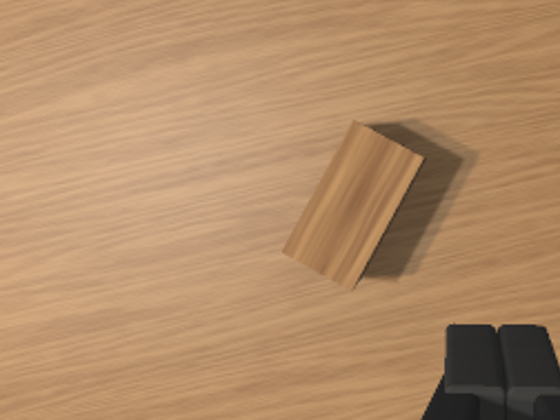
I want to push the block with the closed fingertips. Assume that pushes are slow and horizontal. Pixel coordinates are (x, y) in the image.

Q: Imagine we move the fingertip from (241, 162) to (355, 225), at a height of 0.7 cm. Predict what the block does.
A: It slides, and turns counterclockwise by about 50° (seen from above).
